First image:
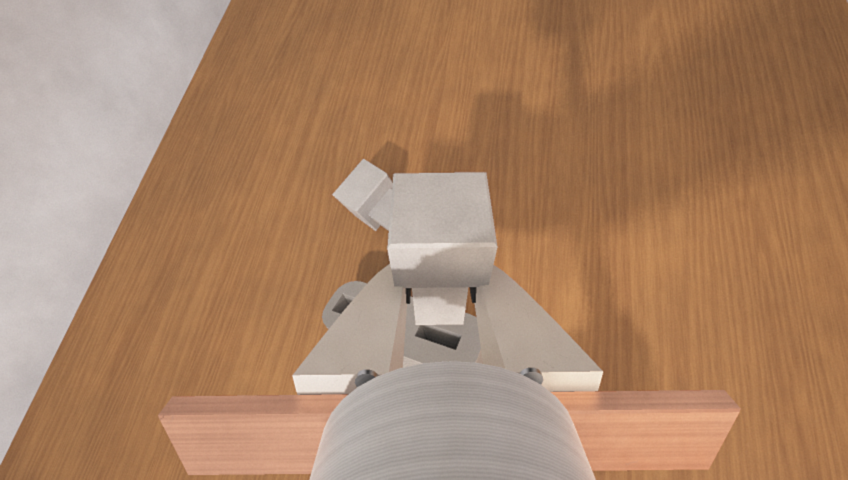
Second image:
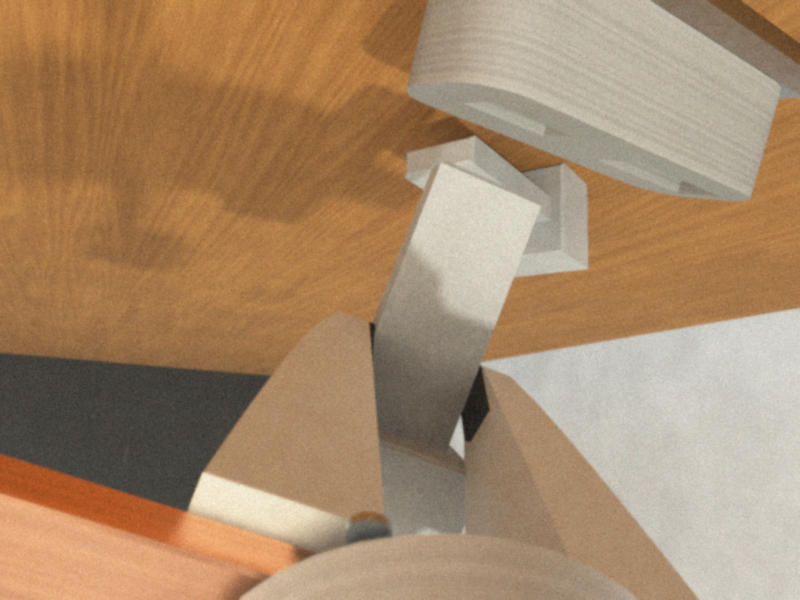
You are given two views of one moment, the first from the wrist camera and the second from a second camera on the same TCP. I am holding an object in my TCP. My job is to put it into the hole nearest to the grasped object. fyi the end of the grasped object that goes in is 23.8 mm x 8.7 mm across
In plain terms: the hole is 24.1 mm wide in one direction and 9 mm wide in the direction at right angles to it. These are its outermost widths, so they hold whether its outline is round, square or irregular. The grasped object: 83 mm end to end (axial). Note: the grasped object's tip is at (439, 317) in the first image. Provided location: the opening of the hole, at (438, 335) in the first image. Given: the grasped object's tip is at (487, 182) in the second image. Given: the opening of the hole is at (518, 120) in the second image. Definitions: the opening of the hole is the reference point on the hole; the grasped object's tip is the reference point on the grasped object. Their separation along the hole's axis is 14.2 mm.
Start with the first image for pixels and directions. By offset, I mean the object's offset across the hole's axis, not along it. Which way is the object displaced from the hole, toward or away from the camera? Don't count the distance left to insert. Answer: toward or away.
away
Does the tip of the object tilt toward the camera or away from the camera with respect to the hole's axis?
Away
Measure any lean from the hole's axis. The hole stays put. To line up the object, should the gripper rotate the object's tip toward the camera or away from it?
Rotate the tip 6° toward the camera.
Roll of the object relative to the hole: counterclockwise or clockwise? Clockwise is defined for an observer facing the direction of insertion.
Counterclockwise
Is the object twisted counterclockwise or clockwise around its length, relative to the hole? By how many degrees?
Counterclockwise, 24 deg
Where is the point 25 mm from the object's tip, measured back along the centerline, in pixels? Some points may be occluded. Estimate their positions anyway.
(439, 293)
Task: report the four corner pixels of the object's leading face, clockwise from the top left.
(418, 311), (460, 311), (460, 323), (417, 323)
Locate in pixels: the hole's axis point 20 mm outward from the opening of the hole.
(432, 316)
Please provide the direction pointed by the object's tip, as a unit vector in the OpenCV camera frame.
[0.01, 0.61, 0.79]
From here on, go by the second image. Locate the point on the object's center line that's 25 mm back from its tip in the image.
(446, 289)
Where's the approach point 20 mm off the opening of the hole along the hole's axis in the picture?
(495, 211)
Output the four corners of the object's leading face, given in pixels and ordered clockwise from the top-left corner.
(438, 165), (446, 160), (536, 200), (525, 202)
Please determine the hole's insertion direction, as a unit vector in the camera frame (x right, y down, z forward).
[0.24, -0.97, -0.08]
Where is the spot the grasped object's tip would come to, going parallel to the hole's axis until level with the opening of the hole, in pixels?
(503, 118)
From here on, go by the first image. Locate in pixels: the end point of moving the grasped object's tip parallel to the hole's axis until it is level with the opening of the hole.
(442, 330)
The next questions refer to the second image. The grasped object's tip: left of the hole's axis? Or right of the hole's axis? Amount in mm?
Left, 3.3 mm
